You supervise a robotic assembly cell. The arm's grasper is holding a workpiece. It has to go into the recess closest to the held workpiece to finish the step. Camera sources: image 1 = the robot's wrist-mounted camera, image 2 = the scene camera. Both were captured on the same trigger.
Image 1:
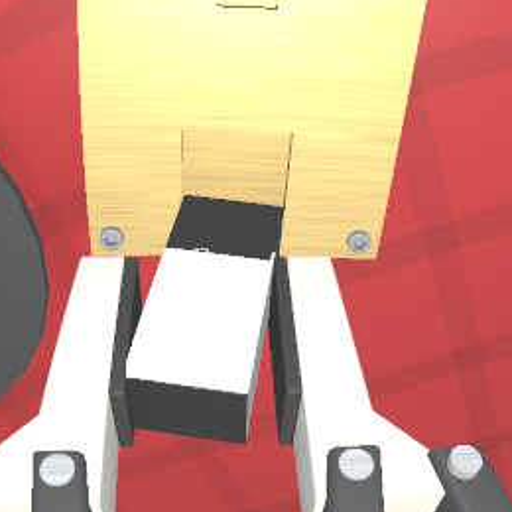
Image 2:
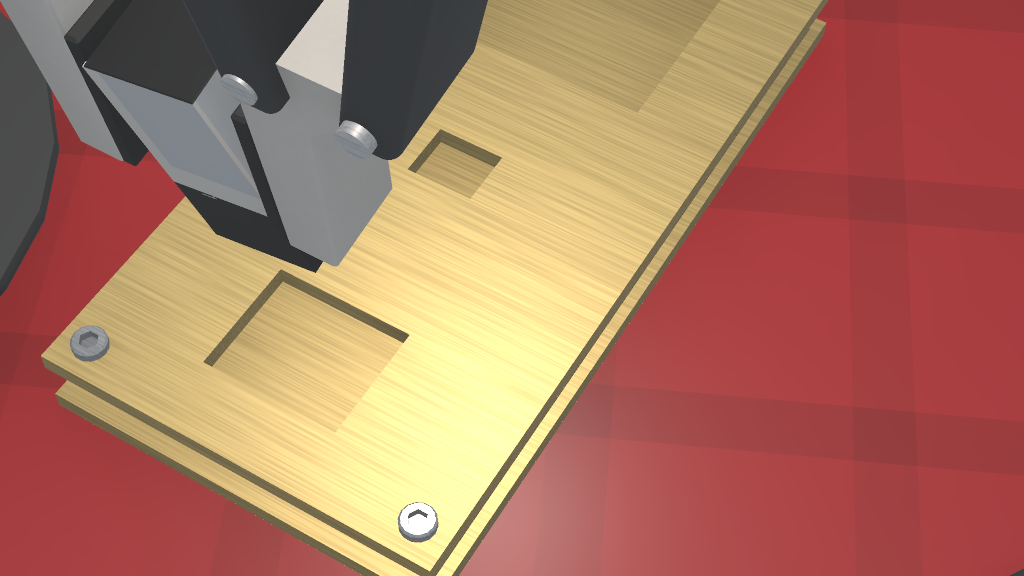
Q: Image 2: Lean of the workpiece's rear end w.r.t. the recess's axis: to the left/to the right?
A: left
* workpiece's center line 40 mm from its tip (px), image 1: (187, 406)
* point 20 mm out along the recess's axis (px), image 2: (295, 273)
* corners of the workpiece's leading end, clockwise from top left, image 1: (184, 193), (284, 206), (278, 262), (187, 250)

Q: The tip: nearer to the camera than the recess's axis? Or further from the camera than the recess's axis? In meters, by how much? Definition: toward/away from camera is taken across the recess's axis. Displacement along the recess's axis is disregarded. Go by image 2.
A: further, 0.0028 m

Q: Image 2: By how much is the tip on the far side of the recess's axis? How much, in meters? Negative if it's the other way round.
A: +0.0028
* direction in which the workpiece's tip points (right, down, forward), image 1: [0.09, -0.82, 0.56]
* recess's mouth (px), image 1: (234, 173)
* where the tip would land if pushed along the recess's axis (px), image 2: (310, 333)
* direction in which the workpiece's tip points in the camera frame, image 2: [0.27, 0.49, 0.83]
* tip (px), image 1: (233, 229)

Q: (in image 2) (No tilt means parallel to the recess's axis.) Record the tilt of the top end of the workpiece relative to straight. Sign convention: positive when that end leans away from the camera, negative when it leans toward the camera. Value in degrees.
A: -2°

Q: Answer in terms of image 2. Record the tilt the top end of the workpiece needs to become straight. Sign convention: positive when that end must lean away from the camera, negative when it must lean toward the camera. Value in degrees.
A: 2°
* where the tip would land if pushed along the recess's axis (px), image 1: (230, 162)
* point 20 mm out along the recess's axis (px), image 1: (237, 214)
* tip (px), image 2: (292, 213)
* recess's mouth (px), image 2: (307, 348)

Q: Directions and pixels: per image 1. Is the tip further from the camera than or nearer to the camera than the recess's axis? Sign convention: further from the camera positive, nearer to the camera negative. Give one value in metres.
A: -0.0027
